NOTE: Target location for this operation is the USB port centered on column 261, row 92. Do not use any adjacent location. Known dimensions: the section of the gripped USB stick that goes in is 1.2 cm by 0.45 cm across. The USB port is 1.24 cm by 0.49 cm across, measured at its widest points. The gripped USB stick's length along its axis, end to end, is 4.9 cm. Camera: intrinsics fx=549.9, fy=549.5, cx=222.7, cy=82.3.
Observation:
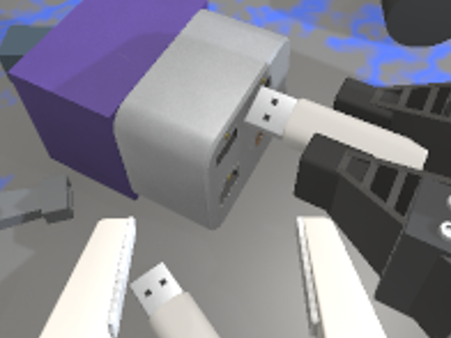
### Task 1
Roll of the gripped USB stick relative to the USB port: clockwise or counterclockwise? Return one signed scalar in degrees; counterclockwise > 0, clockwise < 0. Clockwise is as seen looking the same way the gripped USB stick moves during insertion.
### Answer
18
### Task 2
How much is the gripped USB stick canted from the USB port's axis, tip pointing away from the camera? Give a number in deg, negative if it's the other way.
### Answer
0
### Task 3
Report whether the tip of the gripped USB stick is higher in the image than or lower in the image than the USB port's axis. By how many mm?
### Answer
lower, 4.5 mm
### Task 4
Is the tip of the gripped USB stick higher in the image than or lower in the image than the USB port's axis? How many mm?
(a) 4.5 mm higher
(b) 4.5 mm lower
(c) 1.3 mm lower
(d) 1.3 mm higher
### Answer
b
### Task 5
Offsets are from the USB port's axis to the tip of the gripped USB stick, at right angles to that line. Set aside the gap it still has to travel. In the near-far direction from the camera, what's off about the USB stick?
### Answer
It's too near the camera.
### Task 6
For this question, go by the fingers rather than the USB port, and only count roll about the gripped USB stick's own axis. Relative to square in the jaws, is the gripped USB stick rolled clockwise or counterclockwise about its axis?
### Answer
counterclockwise
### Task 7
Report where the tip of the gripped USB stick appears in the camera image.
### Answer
(253, 105)
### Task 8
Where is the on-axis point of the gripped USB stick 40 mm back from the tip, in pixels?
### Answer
(387, 158)
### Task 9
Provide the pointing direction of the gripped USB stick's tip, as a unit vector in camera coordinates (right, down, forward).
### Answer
[-0.88, -0.34, 0.34]
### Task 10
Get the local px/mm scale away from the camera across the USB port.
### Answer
0.9
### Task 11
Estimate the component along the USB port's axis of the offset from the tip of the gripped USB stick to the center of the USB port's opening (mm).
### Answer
1.4 mm
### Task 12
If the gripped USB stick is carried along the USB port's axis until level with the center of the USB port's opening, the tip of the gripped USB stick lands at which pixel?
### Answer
(249, 103)
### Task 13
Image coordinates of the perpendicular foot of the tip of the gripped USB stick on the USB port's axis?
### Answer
(265, 94)
